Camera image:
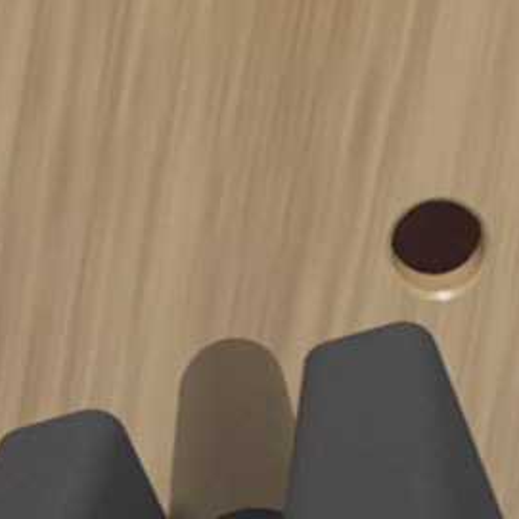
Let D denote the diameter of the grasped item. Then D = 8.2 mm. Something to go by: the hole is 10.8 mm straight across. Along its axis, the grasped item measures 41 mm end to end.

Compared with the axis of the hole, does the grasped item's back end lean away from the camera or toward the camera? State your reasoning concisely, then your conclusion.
If it were straight, the grasped item would be seen about 28° from end-on
It's seen about 13° from end-on
Its back end leans 28 - 13 = 15° toward the camera, so its leading end points away from the camera
Final answer: Toward
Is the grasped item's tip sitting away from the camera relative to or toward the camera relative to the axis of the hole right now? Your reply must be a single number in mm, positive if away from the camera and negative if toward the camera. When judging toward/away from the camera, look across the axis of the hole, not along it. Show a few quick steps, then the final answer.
Leading end at (232, 394), hole at (438, 248)
Gap along the axis ≈ 45.2 mm
Pushed straight in, it lands at (264, 186)
Its miss has a component of 71.2 px toward the camera
Scale that way ≈ 8.7 px/mm
Offset = 71.2 / 8.7 = 8.2 mm
Final answer: -8.2
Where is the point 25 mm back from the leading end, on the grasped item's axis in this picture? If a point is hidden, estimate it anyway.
(240, 494)
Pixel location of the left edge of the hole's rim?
(390, 250)
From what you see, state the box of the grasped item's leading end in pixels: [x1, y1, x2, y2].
[178, 337, 286, 451]
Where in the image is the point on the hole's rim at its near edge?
(437, 201)
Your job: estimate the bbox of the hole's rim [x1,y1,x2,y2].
[390, 201, 486, 294]
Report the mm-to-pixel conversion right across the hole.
8.9
